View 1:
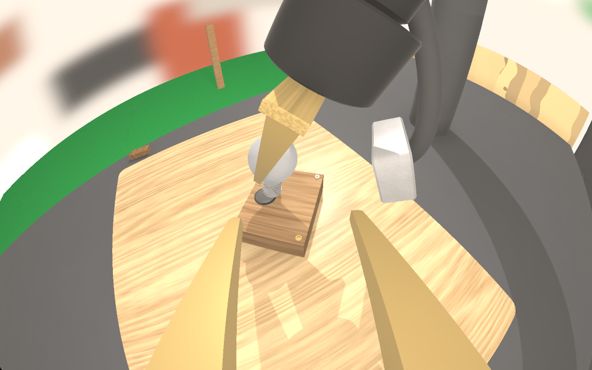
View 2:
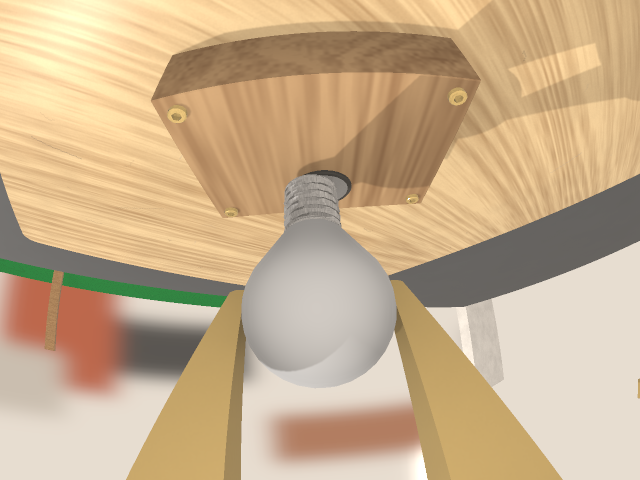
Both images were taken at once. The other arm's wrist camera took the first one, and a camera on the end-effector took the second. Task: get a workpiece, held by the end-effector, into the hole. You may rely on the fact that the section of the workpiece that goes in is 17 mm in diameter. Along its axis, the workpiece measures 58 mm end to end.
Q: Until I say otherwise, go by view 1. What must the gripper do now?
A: Swing the workpiece's rear end 7 deg left and 4 deg away from the camera, pivoting on its leading end. Shift the workpiece 7.1 mm left and 0.5 mm towards the camera. Then slide it straight in.
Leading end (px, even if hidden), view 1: [272, 190]
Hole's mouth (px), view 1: [265, 195]
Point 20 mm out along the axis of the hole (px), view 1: [261, 180]
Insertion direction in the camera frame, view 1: [0.04, 0.71, 0.71]
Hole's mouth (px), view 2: [321, 190]
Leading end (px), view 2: [310, 191]
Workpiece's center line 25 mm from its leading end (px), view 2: [315, 261]
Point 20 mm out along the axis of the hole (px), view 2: [326, 244]
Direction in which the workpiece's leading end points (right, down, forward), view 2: [-0.07, -0.85, 0.52]
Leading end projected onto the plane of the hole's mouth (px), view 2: [309, 181]
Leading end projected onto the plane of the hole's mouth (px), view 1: [272, 193]
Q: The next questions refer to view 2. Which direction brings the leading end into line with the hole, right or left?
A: Right
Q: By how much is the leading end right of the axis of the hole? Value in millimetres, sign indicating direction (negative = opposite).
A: -3.8
